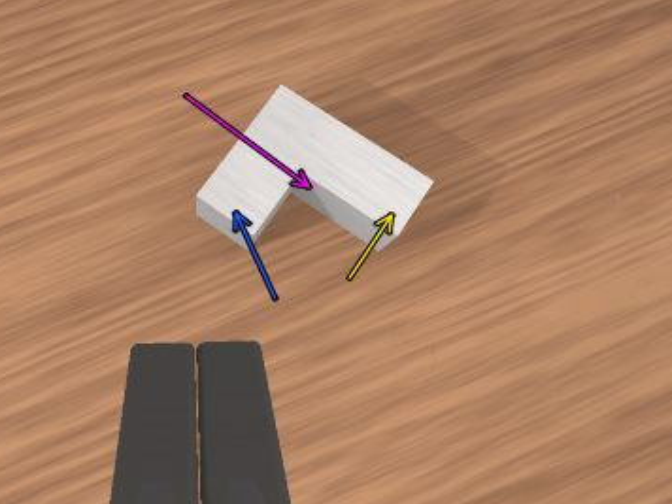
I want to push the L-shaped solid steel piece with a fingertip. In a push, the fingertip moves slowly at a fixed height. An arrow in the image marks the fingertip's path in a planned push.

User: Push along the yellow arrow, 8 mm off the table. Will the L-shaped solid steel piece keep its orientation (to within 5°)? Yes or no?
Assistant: No
